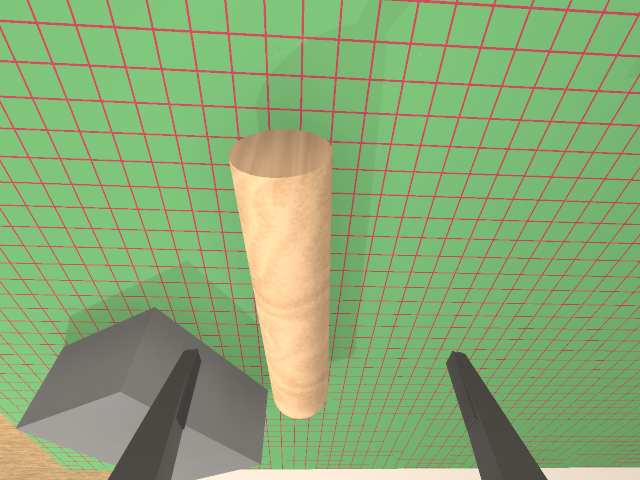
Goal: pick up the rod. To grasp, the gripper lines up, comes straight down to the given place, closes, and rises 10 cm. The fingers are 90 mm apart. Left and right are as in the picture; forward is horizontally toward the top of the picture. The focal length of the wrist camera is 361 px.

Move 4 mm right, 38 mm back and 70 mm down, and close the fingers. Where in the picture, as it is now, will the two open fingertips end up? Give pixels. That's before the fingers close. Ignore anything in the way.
[248, 281] and [404, 284]

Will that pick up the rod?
Yes

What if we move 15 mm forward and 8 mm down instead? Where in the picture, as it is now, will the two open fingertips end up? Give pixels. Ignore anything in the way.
[195, 310] and [452, 314]

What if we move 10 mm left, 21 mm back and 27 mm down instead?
[201, 327] and [399, 329]

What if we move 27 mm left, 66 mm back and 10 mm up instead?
[165, 456] and [363, 455]

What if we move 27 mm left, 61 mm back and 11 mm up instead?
[161, 455] and [364, 454]

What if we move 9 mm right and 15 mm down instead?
[231, 320] and [459, 323]

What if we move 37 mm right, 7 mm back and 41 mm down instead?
[305, 280] and [497, 284]

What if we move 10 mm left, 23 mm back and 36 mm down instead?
[206, 312] and [395, 315]
